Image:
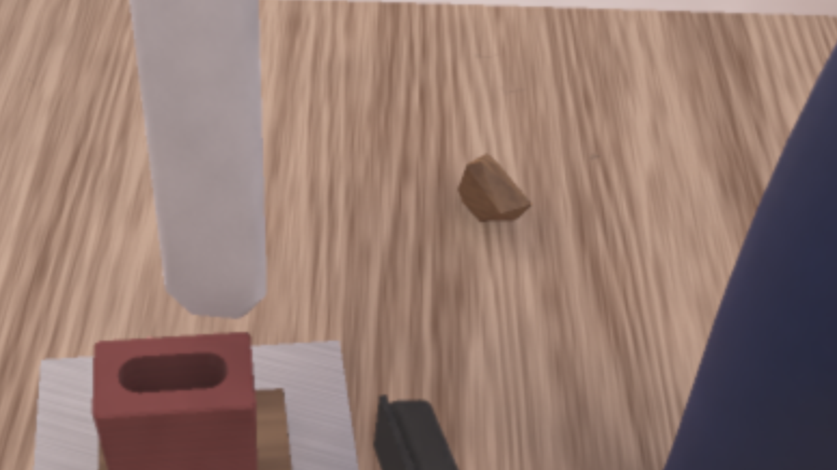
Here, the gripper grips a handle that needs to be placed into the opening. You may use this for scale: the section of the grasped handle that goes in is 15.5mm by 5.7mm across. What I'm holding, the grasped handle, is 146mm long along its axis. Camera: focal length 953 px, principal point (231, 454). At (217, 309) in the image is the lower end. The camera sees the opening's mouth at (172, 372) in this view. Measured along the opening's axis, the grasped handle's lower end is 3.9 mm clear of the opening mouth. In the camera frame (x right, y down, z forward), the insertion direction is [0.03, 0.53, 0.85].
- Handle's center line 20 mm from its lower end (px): (208, 194)
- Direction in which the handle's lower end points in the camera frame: [0.05, 0.68, 0.73]
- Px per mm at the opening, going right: 6.6
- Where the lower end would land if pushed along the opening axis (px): (218, 326)
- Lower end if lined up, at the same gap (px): (170, 356)
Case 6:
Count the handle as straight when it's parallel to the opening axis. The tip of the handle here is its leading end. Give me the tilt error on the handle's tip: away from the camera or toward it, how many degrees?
Toward the camera, 11°
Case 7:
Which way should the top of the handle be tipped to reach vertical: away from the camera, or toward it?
toward
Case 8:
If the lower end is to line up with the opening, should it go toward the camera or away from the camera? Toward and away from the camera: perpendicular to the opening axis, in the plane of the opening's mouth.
Toward
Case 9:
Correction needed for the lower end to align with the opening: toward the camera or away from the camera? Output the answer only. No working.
Toward
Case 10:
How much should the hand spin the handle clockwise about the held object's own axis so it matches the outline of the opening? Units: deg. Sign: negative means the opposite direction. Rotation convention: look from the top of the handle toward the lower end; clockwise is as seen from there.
-15
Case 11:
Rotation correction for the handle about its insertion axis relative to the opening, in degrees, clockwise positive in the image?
-15
